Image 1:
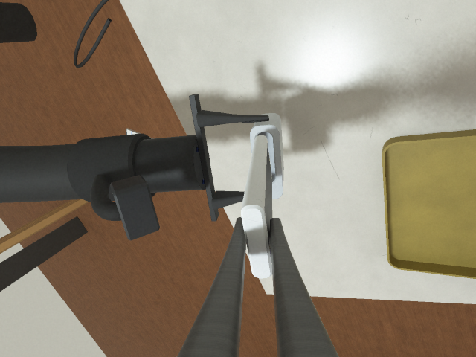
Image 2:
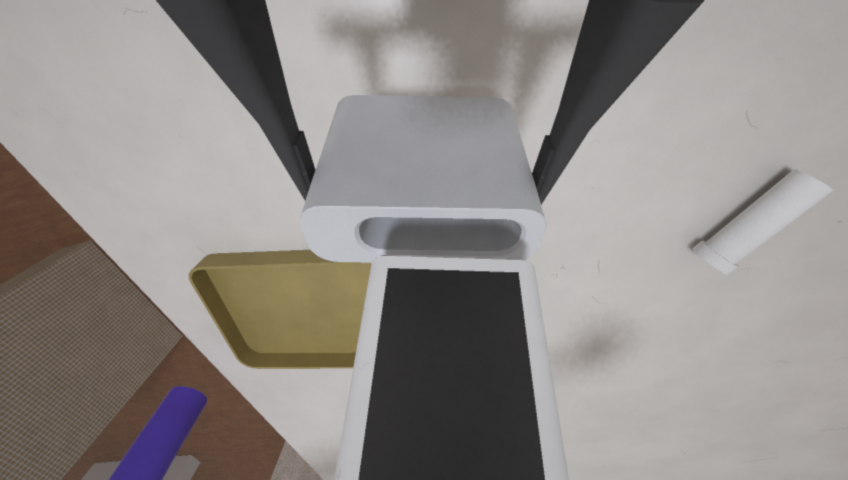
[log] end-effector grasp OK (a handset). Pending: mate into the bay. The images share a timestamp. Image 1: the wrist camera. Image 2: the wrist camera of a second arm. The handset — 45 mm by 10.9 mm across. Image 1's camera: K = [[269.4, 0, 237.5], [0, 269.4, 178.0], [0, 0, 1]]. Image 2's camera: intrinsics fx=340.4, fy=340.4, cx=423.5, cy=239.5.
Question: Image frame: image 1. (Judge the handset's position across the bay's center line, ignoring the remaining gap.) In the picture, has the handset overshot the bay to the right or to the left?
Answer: It has overshot to the left.
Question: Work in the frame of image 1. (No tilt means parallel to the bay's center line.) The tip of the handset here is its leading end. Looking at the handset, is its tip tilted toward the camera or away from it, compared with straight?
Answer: toward
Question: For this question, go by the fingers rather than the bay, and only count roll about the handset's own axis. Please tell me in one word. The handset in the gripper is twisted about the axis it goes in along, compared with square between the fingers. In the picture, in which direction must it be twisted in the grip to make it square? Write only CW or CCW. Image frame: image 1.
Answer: CW
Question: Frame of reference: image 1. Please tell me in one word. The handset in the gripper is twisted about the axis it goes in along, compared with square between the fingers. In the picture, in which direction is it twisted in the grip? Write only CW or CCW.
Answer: CCW
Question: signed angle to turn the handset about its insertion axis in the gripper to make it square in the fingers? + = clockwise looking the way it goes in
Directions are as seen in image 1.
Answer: +8°
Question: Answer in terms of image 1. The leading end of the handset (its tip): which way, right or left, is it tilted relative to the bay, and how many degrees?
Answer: Left, 4°
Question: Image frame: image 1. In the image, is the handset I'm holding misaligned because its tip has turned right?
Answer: No
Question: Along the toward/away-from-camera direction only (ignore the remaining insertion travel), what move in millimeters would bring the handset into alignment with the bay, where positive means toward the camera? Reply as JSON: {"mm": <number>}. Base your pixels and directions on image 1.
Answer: {"mm": -2.7}
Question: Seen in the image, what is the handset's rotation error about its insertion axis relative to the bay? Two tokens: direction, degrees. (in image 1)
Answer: anticlockwise 2
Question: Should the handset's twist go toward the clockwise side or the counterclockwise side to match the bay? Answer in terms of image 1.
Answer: clockwise
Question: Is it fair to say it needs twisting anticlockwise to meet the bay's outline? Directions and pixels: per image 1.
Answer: No
